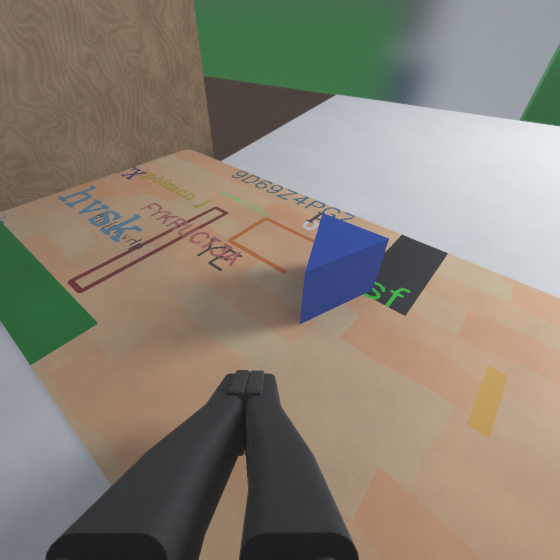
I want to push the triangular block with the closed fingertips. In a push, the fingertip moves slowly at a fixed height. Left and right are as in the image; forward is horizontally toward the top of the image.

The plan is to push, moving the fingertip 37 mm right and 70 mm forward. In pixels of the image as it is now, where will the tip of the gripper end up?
(320, 281)

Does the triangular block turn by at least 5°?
Yes.
